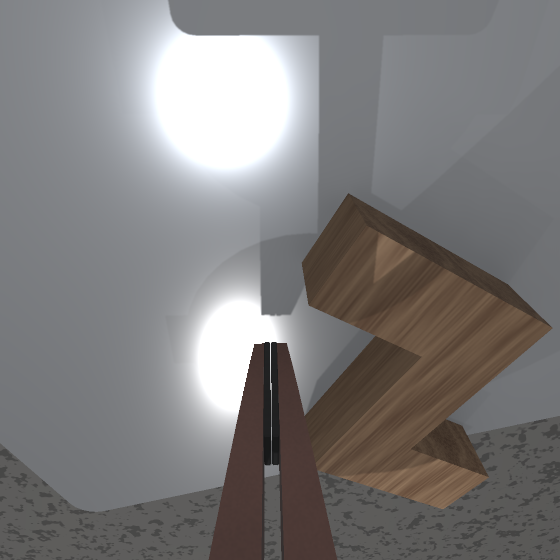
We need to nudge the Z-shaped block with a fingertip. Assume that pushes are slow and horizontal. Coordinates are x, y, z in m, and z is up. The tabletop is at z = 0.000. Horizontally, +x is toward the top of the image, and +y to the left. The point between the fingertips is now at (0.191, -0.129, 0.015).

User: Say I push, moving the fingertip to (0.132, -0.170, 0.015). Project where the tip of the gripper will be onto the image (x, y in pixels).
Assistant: (366, 456)

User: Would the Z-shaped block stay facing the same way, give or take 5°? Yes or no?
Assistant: No
